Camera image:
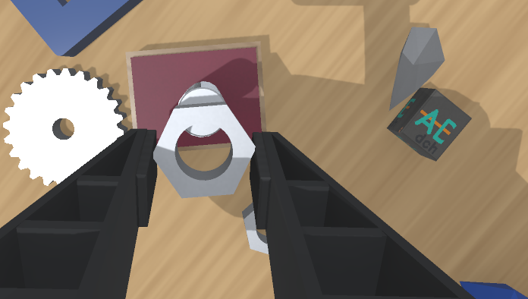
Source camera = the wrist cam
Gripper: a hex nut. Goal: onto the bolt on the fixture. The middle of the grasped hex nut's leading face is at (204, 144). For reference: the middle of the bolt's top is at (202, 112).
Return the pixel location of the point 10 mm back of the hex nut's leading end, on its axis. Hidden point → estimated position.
(203, 151)
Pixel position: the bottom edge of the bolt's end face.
(202, 136)
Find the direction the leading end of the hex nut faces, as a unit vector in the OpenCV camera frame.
[0.00, -0.11, 0.99]
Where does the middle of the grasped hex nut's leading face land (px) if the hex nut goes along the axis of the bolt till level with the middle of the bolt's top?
(204, 143)
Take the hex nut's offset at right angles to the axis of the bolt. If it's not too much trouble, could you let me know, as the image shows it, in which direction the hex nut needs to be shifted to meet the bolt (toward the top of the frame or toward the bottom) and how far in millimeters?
Toward the top of the frame, 7.4 mm
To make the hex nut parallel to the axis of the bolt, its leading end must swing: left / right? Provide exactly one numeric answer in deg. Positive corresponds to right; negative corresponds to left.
0.0
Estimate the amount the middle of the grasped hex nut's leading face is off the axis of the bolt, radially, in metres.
0.0074 m
